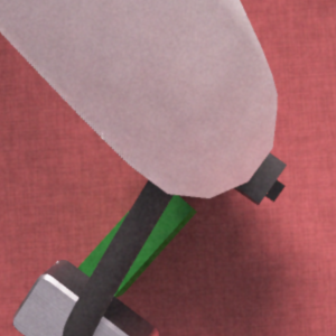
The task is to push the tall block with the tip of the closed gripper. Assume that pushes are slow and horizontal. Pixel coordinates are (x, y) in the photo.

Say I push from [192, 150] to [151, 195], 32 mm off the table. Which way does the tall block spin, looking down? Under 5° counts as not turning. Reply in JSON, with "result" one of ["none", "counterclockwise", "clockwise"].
{"result": "counterclockwise"}
